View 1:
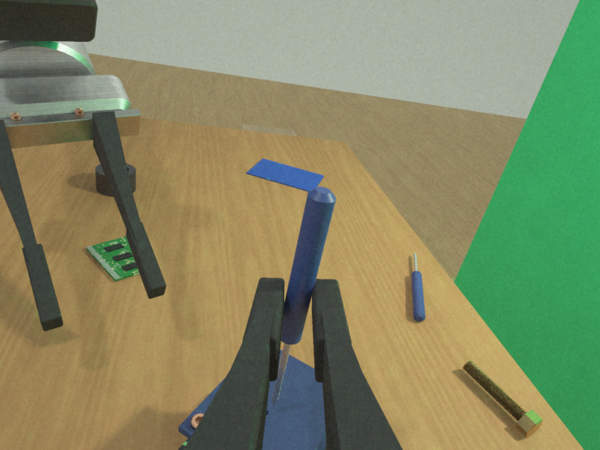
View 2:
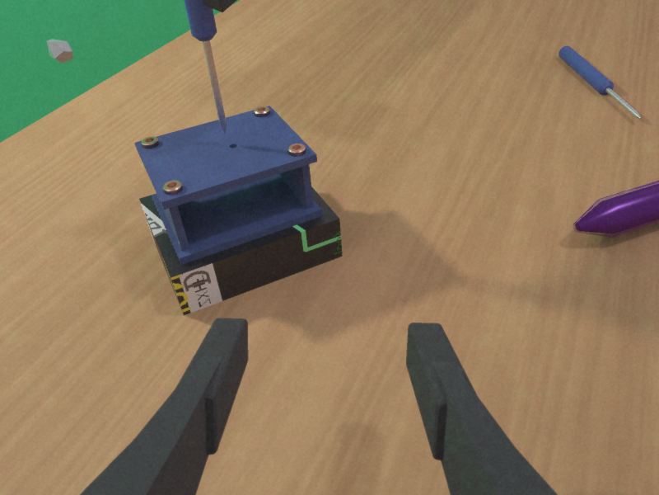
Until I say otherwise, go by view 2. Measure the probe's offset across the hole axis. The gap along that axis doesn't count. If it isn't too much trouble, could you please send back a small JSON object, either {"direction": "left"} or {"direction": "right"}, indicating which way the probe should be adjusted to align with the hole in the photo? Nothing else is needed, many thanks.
{"direction": "right"}
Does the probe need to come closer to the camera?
Yes.
